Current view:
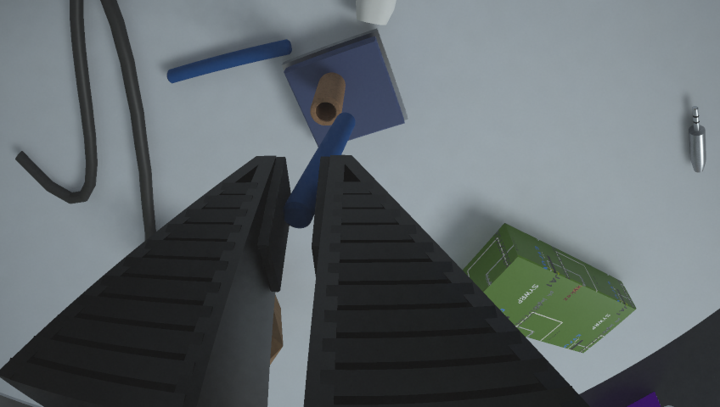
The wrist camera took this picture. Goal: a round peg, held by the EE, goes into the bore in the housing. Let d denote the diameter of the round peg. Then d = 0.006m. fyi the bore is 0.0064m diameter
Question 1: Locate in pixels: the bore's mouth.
(325, 111)
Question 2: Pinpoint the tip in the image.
(346, 120)
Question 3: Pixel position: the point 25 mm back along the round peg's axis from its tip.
(327, 155)
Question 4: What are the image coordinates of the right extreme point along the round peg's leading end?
(353, 122)
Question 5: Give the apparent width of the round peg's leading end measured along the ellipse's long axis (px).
14
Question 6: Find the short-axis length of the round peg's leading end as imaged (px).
13
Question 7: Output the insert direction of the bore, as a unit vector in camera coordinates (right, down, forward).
[0.00, -0.58, 0.82]
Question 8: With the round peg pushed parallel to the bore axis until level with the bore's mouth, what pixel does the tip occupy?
(346, 114)
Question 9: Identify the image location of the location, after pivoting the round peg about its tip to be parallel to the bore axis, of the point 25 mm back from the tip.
(341, 162)
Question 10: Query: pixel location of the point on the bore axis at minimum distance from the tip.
(324, 118)
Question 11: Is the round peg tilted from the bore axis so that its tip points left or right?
Right
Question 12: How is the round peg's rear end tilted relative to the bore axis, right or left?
Left
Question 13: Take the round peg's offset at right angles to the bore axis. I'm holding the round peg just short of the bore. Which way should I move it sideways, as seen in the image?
Left.
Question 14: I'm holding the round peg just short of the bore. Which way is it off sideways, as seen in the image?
Right.
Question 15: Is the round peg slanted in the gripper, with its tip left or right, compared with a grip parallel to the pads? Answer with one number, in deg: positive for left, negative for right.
-9
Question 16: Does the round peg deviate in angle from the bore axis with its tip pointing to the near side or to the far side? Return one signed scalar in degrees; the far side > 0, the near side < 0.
3
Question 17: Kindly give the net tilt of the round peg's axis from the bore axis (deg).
9
